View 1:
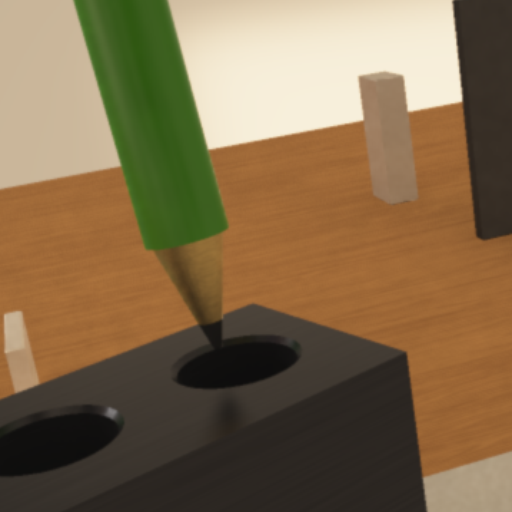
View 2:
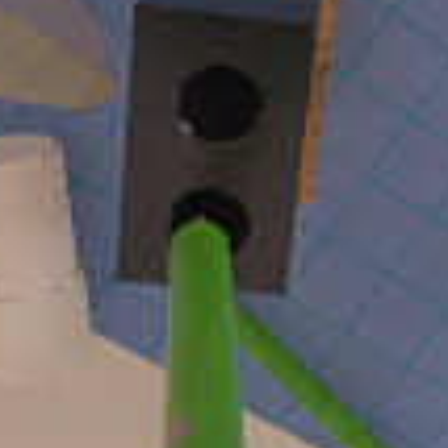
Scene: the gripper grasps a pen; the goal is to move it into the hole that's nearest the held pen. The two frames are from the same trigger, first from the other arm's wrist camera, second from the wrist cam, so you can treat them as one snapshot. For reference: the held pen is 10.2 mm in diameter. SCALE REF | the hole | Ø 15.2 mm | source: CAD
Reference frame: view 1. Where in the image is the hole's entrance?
(236, 360)

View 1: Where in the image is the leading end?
(217, 347)

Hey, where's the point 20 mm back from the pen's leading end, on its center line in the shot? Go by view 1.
(173, 187)

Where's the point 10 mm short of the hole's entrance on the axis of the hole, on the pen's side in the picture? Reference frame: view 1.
(222, 285)

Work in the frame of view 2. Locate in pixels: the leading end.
(199, 217)

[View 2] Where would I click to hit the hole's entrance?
(208, 226)

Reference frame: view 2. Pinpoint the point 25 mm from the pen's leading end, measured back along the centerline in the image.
(200, 274)

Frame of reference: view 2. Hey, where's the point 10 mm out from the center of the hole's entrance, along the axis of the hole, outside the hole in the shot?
(202, 248)

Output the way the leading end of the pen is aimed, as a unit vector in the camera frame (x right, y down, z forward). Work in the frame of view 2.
[-0.24, -0.29, 0.93]

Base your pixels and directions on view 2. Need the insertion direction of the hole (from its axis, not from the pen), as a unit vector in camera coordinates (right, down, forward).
[-0.11, -0.30, 0.95]

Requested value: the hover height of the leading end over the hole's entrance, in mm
3.3

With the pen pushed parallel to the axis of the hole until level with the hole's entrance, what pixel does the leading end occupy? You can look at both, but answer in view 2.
(201, 210)

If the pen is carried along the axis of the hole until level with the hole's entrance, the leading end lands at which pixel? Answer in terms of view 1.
(222, 372)

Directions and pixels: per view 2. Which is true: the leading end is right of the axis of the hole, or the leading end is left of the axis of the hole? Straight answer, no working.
left

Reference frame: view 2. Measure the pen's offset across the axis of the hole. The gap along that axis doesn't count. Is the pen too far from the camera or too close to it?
Too close to the camera, by 2.8 mm.

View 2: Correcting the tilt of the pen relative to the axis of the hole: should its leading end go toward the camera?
yes

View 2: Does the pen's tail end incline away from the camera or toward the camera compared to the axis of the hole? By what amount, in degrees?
2.8 degrees toward

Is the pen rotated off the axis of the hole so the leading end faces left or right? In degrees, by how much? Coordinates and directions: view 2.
6.9 degrees left

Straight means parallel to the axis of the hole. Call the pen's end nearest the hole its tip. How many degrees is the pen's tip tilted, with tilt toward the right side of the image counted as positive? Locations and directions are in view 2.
-6.9°
